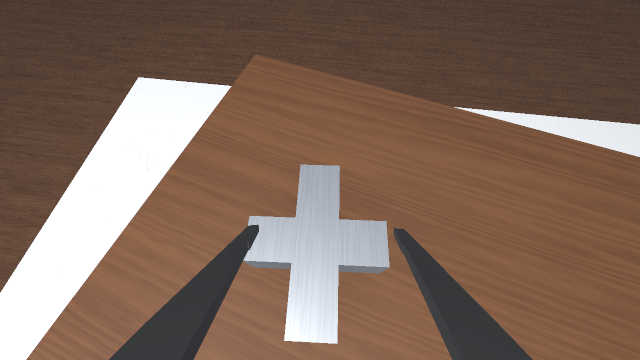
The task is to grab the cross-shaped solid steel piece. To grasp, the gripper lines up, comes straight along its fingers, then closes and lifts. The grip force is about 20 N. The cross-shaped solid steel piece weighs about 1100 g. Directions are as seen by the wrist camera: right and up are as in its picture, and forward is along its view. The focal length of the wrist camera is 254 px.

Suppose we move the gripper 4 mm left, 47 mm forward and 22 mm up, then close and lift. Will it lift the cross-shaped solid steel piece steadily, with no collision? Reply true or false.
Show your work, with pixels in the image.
Open fingertips: (269, 183) and (368, 185)
Their height above the table: 27 mm
Way in: clear.
The fingers overlap it by 8 mm from their tips.
Width at the pads: 27 mm
Once gripped, the pads press on it head-on.
Weight: about 1100 g
Center of mass: (316, 245)
That's more twist than the pads can resist.
Answer: false

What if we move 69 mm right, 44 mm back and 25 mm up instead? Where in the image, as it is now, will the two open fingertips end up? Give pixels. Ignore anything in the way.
(425, 179) and (631, 183)

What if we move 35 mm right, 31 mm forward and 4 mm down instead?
(324, 225) and (433, 227)

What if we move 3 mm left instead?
(253, 227) and (388, 231)

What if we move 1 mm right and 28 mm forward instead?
(271, 219) and (382, 221)

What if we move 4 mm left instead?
(250, 227) and (385, 231)

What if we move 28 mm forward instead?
(269, 219) and (380, 222)

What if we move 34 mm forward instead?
(271, 218) and (378, 220)
